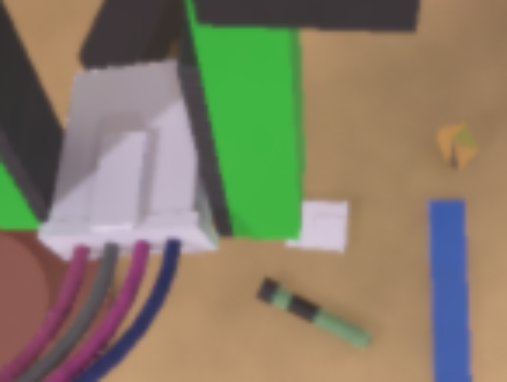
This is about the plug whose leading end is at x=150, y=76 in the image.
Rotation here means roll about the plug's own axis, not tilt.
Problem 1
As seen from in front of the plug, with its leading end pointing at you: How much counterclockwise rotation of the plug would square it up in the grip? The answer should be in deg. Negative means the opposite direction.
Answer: 15

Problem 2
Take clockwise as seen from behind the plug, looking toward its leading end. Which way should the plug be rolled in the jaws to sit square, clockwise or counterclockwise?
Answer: clockwise

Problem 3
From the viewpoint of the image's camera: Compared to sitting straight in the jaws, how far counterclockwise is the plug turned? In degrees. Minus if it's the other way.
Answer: 15
